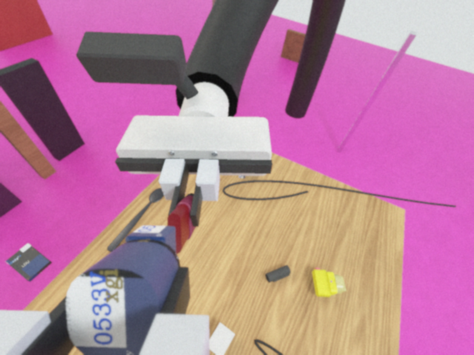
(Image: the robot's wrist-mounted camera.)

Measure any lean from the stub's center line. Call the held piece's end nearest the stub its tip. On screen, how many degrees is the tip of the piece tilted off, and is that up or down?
3°, down
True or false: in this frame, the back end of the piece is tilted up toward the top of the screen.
True
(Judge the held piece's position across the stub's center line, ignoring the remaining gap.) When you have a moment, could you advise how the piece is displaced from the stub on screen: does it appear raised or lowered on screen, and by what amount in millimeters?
Lowered, 2.0 mm
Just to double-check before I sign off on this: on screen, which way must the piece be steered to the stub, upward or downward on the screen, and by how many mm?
Upward, 2.0 mm
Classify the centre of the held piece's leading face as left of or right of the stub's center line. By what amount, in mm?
Right, 0.2 mm
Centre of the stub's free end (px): (174, 234)
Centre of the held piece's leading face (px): (159, 259)
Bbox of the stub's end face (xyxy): [167, 213, 181, 253]
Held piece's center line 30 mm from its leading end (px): (127, 299)
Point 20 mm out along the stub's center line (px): (163, 249)
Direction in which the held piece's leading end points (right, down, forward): [0.02, -0.11, 0.99]
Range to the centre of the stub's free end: 14.0 cm
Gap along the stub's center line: 26.3 mm
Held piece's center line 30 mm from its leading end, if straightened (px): (128, 304)
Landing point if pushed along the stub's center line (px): (175, 237)
